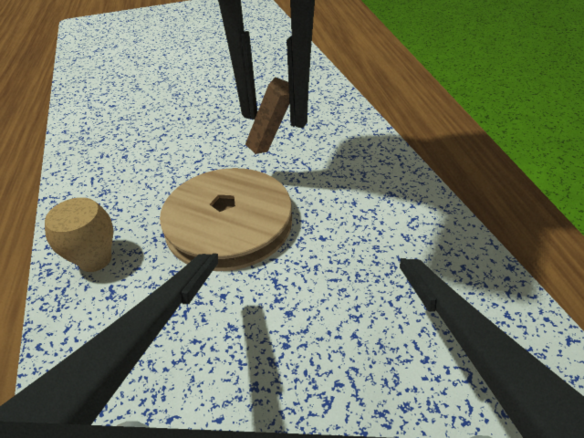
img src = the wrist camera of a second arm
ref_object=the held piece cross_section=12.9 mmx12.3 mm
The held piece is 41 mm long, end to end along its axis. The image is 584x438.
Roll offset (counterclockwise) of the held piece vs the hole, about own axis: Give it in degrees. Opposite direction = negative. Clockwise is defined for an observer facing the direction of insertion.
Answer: 5.0

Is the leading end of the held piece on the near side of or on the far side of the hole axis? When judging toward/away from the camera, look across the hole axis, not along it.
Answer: far side

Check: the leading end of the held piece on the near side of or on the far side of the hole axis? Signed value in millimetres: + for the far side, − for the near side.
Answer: 30.0

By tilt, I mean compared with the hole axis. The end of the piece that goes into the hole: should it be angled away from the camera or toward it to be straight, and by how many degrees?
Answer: Toward the camera, 14.0°

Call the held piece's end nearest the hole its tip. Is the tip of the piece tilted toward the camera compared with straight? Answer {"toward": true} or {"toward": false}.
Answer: {"toward": false}

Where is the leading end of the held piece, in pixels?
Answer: (257, 145)

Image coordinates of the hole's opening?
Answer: (223, 202)

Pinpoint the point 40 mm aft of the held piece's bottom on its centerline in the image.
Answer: (281, 87)

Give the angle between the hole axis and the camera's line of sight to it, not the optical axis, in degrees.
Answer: 49.9 degrees

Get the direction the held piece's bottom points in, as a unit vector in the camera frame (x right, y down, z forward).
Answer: [-0.34, 0.54, 0.77]

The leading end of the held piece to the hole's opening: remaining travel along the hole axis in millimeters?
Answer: 11.2 mm

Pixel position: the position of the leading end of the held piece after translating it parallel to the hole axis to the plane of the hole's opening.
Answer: (258, 162)

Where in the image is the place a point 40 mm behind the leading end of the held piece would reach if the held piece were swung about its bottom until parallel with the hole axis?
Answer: (249, 75)
